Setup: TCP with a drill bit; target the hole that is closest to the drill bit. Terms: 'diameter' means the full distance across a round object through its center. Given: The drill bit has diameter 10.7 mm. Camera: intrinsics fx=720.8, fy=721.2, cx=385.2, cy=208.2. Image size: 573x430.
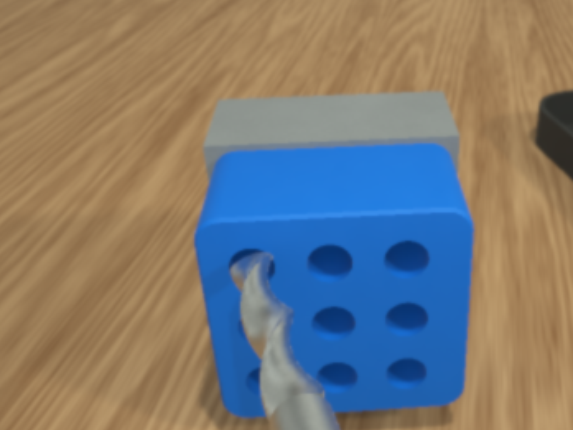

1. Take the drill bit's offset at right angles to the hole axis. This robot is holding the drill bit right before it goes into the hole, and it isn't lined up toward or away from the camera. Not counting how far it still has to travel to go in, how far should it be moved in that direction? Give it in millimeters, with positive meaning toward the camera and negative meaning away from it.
-3 mm
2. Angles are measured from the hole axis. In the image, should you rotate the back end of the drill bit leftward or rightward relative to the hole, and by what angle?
Leftward, 11.7°
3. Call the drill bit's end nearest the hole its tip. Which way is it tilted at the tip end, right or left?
left
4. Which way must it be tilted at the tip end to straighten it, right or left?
right
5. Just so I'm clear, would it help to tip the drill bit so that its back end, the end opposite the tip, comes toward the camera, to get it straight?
No
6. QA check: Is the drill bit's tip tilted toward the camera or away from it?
The tip is tilted 10.6° away from the camera.
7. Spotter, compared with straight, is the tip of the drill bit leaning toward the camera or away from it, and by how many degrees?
Away from the camera, 10.6°
